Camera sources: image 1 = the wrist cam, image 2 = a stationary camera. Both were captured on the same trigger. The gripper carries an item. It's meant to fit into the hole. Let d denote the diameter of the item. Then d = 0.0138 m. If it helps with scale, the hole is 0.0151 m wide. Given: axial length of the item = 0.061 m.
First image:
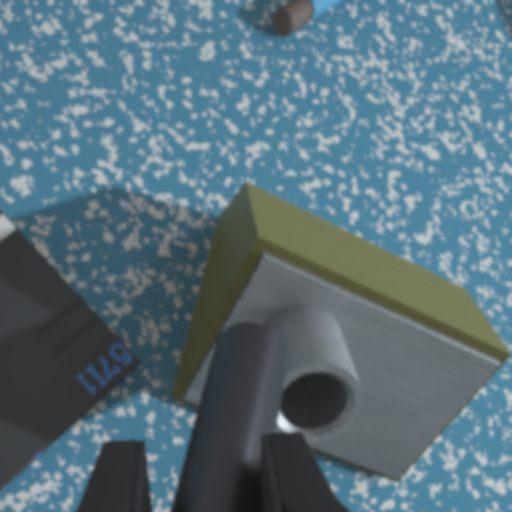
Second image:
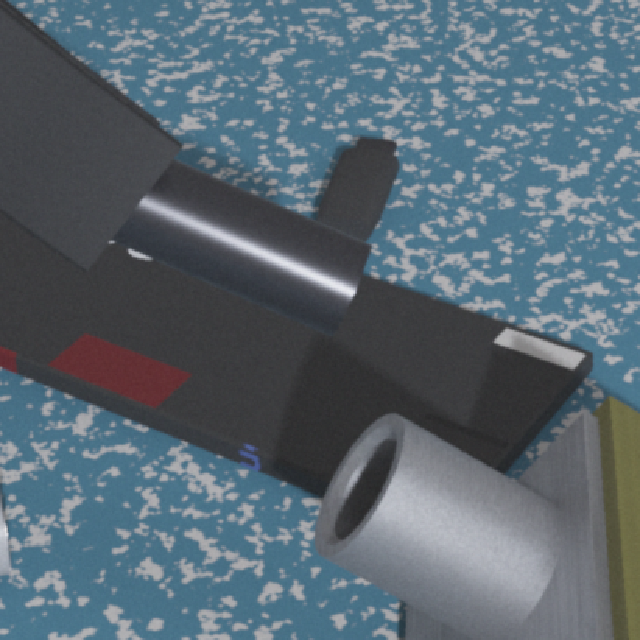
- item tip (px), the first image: [251, 352]
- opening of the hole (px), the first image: [313, 405]
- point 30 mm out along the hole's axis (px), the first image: [338, 500]
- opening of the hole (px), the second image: [358, 484]
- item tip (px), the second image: [351, 290]
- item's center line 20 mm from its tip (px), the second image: [218, 232]
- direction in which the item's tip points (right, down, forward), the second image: [0.92, 0.40, 0.03]
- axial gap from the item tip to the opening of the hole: 10.4 mm
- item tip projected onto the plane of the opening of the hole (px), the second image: [413, 327]
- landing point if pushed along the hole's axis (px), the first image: [246, 324]

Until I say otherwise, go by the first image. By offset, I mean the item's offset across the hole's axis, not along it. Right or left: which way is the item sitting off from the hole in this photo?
left

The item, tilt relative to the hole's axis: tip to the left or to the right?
right

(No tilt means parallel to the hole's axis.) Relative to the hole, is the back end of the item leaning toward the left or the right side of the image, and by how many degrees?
Toward the left side, 14 degrees

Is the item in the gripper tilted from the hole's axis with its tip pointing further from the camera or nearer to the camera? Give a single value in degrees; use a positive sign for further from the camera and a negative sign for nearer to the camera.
-5

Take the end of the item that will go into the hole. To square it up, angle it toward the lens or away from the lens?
Away from the lens

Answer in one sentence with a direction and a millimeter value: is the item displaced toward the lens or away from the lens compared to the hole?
It is displaced 23.3 mm toward the lens.

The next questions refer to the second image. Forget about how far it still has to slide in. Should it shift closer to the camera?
Yes

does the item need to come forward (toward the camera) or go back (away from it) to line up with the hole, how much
forward, 12.3 mm
